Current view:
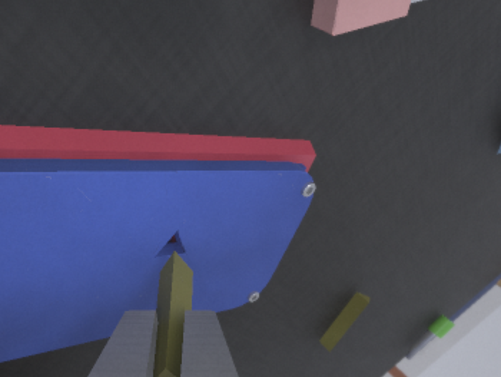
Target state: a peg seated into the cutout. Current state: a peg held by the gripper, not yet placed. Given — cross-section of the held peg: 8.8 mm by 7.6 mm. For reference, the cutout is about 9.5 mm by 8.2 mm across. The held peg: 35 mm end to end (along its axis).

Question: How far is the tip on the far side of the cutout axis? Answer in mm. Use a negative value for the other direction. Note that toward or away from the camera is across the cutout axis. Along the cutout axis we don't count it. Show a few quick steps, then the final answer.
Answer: Tip at [175, 264], cutout at [172, 247]
Gap along the axis ≈ 4.0 mm
Pushed straight in, it lands at [169, 254]
Its miss has a component of 3.6 px away from the camera
Scale that way ≈ 2.45 px/mm
Offset = 3.6 / 2.45 = 1.5 mm
Final answer: 1.5

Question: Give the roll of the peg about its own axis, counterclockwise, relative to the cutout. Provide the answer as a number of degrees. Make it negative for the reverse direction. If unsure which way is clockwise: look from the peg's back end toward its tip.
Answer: 19

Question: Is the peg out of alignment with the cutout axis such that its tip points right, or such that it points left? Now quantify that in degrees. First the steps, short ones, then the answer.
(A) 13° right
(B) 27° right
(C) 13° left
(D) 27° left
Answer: Tip at [175, 264]
30 mm back along its center line: [169, 361]
If it were straight, that would be at [236, 350]
The difference has a component of 60.0 px left
At about 4.44 px/mm, that's 60.0 / 4.44 = 13.5 mm
Its back end leans asin(13.5 / 30) = 27° that way, so its tip points right
Final answer: B

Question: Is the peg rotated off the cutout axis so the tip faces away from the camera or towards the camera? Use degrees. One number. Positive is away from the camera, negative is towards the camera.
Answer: 15

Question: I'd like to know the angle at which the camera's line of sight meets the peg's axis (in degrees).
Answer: 45
